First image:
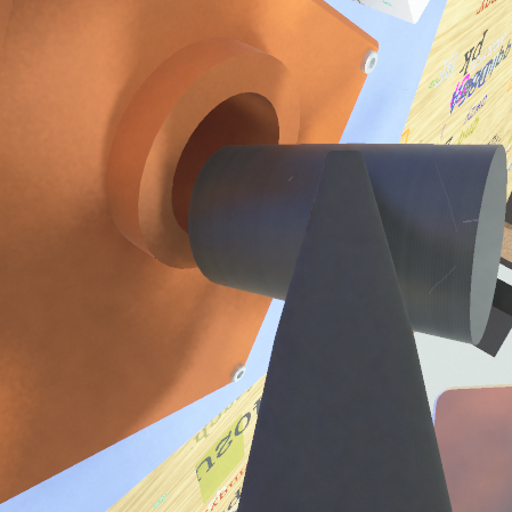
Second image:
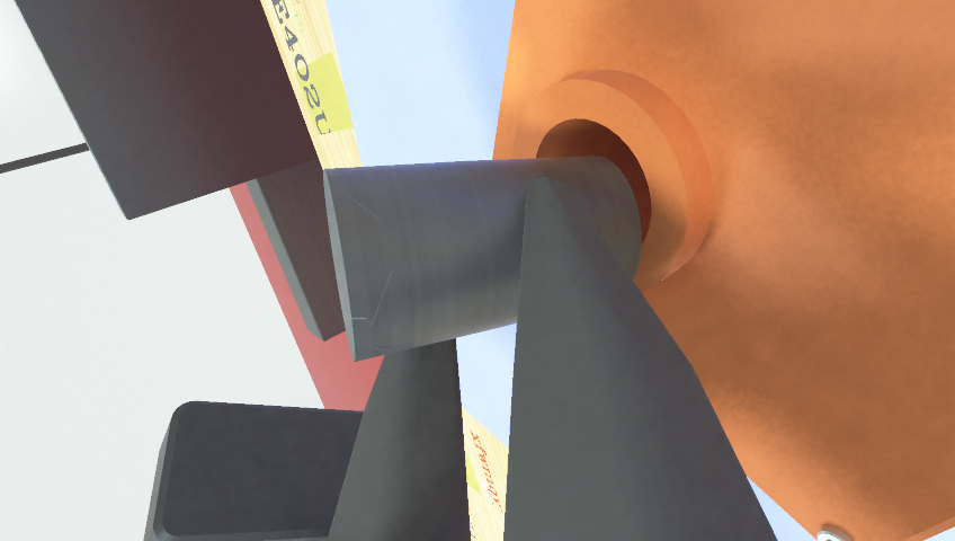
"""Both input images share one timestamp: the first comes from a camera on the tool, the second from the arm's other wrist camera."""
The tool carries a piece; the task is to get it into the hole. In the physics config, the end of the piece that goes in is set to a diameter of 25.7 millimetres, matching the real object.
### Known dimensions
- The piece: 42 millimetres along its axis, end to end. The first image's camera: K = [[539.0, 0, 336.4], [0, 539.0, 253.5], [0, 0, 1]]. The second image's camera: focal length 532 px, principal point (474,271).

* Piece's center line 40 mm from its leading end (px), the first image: (477,244)
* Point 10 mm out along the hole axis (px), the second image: (546,214)
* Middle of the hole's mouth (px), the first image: (230,168)
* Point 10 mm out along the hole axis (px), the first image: (277,194)
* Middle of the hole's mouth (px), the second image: (587,194)
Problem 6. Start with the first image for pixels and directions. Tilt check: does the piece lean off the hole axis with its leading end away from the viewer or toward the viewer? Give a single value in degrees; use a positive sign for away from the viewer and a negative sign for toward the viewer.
5.4
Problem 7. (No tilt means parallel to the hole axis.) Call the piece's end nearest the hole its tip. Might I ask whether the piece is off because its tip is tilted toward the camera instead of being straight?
No
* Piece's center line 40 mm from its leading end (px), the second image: (351,264)
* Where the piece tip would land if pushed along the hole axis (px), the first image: (214,204)
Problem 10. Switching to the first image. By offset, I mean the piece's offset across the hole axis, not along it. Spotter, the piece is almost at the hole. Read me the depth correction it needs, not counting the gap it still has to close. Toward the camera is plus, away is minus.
+1 mm
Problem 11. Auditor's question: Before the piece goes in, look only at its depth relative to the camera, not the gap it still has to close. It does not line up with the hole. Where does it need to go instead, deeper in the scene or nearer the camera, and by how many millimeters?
Nearer the camera, 1 mm
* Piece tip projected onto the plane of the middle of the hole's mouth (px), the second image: (615,219)
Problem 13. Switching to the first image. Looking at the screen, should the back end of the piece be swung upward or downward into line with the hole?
downward
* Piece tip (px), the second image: (598,228)
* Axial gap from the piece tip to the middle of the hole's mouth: 4 mm
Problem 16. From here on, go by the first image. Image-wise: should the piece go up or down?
Up
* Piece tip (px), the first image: (233,216)
